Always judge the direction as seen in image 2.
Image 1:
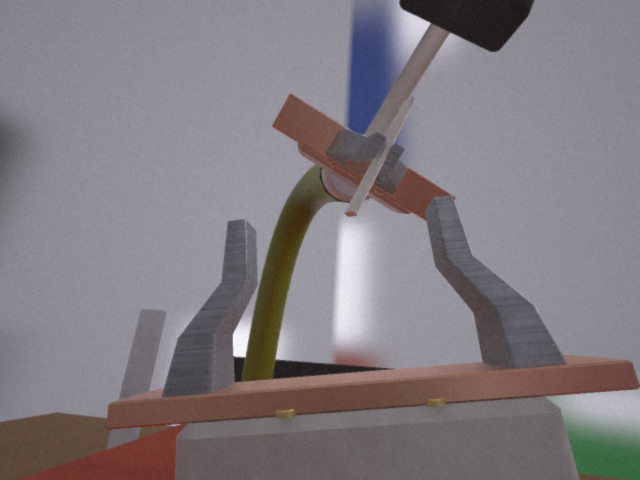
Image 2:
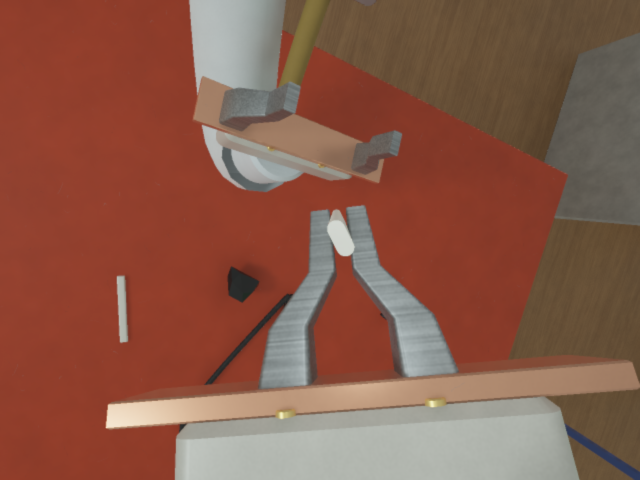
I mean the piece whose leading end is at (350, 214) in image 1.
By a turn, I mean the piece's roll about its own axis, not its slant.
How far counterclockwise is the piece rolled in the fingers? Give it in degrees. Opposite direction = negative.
21
